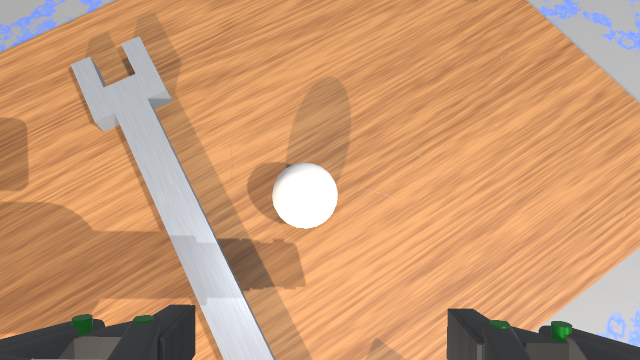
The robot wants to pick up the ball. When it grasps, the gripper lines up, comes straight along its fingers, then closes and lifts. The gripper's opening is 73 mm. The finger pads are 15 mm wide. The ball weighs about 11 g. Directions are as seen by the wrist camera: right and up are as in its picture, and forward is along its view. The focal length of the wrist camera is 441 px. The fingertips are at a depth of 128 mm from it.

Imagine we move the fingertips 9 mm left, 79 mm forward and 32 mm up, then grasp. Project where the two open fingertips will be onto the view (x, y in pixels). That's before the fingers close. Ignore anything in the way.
(223, 204) and (378, 206)

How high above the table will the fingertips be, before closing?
25 mm

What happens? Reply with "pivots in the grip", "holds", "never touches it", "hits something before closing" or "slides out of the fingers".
slides out of the fingers

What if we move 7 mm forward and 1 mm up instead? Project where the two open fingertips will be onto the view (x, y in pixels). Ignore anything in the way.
(202, 318) and (440, 321)

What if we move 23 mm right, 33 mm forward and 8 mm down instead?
(283, 320) and (483, 322)
